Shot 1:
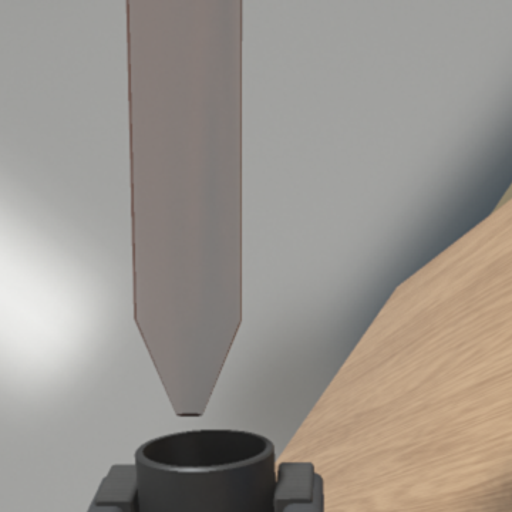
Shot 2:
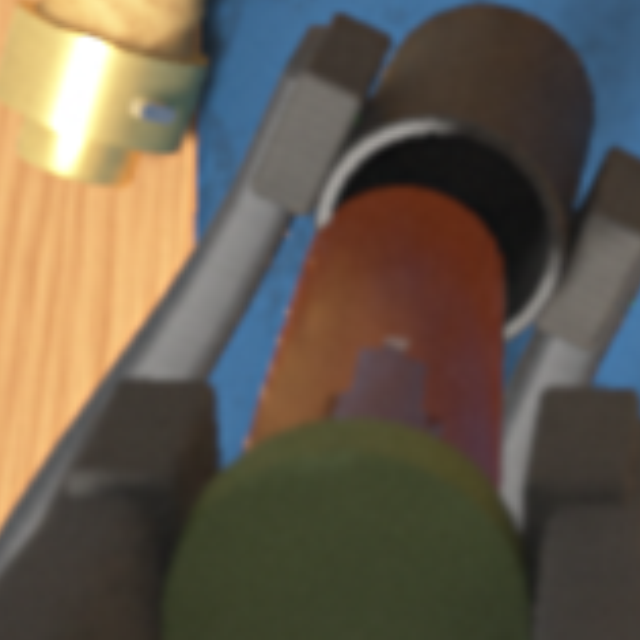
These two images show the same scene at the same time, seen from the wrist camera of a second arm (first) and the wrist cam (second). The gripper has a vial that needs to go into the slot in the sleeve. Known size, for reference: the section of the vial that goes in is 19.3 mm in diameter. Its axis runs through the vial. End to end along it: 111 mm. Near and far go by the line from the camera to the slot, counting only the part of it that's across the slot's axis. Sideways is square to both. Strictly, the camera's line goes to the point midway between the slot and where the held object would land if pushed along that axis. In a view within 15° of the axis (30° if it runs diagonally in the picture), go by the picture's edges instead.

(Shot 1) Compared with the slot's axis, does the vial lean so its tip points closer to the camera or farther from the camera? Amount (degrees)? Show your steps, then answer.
If it were straight, the vial would be seen about 75° from end-on
It's seen about 82° from end-on
Its tail end leans 82 - 75 = 7° farther from the camera, so its tip points closer to the camera
=> 7° closer
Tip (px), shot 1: (189, 414)
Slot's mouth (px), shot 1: (205, 447)
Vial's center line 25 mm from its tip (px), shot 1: (187, 276)
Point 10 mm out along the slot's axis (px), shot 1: (201, 395)
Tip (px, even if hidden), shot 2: (410, 248)
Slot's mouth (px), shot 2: (439, 240)
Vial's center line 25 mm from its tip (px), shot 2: (400, 306)
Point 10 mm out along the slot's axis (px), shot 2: (428, 270)
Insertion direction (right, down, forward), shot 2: [0.01, -0.38, 0.93]
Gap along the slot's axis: 6.4 mm
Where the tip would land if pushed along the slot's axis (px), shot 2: (417, 229)
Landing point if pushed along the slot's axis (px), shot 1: (191, 447)
